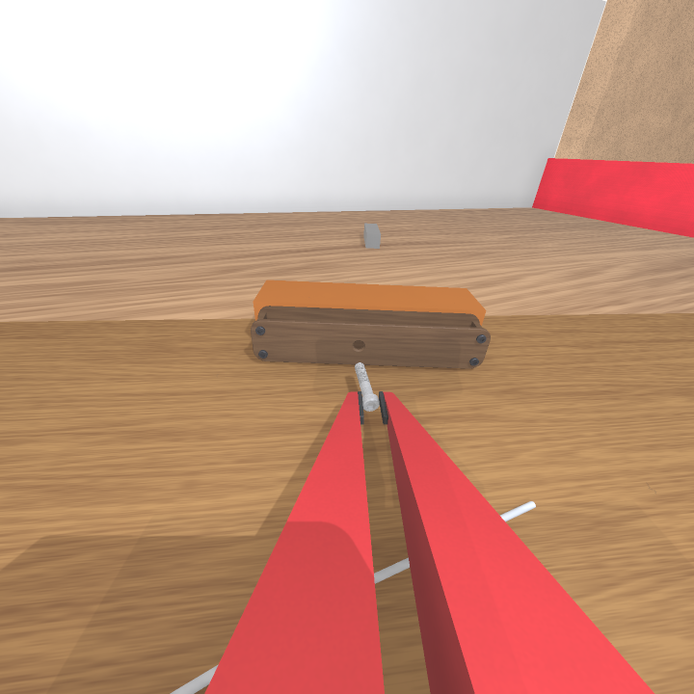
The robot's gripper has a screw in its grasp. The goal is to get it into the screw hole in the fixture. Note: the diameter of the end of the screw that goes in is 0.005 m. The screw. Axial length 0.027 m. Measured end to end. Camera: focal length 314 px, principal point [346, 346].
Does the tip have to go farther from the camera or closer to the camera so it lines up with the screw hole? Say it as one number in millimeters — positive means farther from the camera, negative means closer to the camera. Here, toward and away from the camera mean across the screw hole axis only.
-2.4
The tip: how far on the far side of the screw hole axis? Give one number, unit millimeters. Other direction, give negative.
2.4
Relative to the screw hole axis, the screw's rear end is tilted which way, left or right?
Right
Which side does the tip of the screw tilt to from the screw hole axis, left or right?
Left
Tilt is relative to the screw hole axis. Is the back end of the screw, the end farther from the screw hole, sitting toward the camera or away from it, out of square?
Away from it
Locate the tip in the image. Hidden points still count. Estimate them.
[359, 366]
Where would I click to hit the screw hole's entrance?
[358, 346]
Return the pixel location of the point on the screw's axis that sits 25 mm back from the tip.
[370, 402]
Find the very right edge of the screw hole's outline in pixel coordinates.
[363, 345]
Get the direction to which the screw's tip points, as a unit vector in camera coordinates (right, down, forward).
[-0.16, -0.58, 0.80]
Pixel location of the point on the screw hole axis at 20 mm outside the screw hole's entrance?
[359, 367]
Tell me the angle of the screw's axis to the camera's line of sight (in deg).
41°
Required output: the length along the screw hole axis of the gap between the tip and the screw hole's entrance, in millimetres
15.3 mm
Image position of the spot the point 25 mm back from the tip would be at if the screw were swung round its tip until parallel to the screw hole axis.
[361, 399]
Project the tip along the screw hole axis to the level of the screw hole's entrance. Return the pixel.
[358, 349]
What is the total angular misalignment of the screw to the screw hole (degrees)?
10°
